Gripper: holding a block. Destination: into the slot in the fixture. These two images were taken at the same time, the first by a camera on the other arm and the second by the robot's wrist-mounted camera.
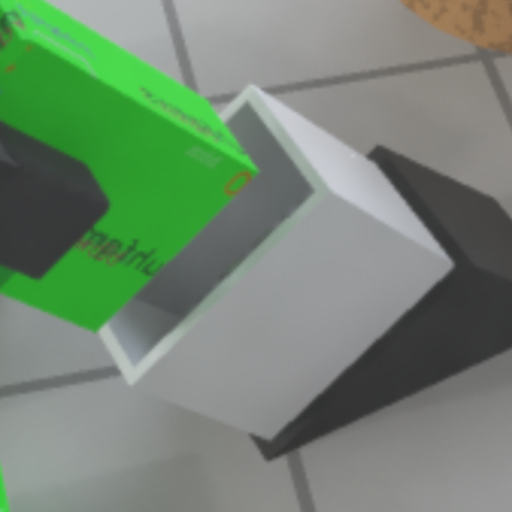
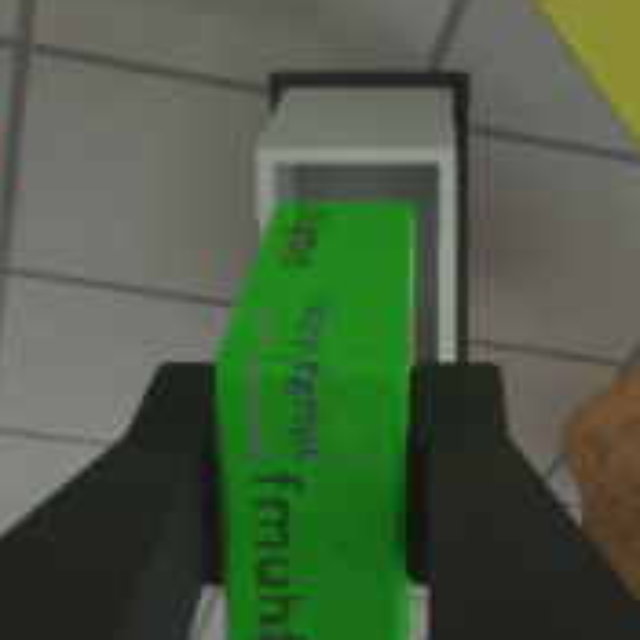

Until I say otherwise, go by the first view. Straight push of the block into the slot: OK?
Yes. It's lined up and straight, so slide it straight in.
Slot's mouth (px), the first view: (191, 232)
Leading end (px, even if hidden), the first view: (155, 217)
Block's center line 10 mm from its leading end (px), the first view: (112, 195)
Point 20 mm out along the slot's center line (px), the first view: (109, 190)
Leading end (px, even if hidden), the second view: (346, 336)
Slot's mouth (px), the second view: (358, 309)
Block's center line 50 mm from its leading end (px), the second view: (313, 542)
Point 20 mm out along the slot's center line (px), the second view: (349, 369)
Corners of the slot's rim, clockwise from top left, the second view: (272, 162), (439, 162), (439, 448), (280, 448)
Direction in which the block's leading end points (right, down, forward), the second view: [0.00, -0.25, 0.97]
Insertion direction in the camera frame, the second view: [0.00, -0.25, 0.97]
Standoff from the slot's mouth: 10 mm
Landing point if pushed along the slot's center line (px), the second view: (351, 308)
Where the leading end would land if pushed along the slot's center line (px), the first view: (193, 237)
